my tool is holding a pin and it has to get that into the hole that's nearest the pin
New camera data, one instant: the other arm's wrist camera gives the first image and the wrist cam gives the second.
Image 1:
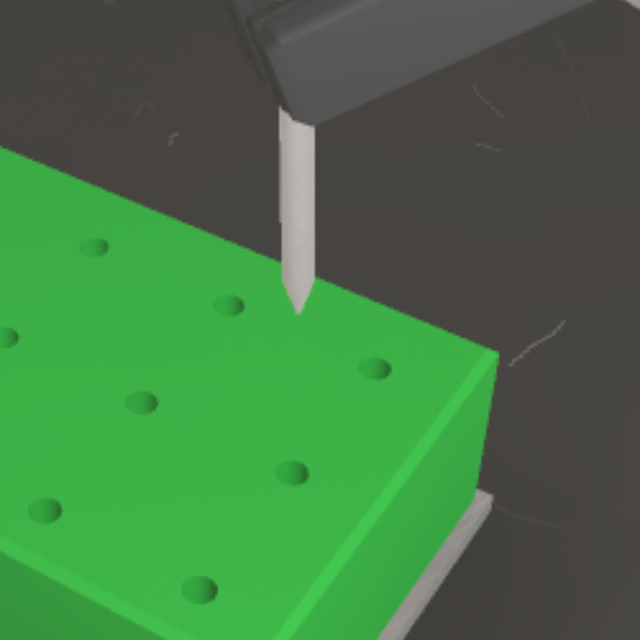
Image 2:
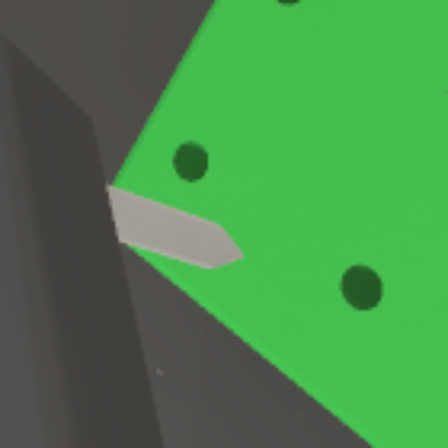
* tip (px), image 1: (298, 312)
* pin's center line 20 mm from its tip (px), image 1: (297, 180)
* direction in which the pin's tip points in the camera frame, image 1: [0.11, 0.73, 0.67]
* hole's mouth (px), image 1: (291, 473)
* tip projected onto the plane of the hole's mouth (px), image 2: (358, 278)
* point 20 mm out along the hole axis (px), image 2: (277, 271)
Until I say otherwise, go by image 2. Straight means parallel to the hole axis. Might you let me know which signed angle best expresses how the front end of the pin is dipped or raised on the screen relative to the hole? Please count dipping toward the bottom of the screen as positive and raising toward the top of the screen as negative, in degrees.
+3°
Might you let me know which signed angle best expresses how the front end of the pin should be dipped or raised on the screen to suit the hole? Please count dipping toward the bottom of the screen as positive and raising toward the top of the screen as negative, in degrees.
-3°
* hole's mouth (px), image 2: (361, 287)
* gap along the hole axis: 27 mm
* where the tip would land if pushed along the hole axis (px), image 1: (285, 474)
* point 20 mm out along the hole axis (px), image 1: (301, 354)
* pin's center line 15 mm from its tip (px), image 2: (149, 225)
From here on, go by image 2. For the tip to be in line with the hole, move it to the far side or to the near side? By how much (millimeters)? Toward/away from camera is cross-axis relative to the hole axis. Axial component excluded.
0 mm
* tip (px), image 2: (240, 255)
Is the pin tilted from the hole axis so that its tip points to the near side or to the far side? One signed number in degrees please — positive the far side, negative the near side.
-3
